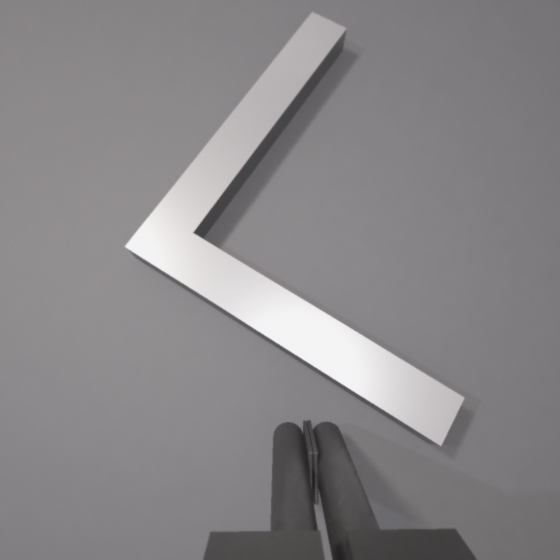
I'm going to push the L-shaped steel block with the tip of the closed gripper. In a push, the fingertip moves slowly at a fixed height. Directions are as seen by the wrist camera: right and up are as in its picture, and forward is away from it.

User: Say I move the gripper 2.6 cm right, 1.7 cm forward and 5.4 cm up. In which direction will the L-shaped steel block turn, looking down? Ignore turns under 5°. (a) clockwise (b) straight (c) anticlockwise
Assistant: c

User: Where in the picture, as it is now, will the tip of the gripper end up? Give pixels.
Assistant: (367, 291)

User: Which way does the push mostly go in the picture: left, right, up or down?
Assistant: up

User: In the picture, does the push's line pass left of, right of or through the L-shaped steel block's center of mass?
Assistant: Right of it
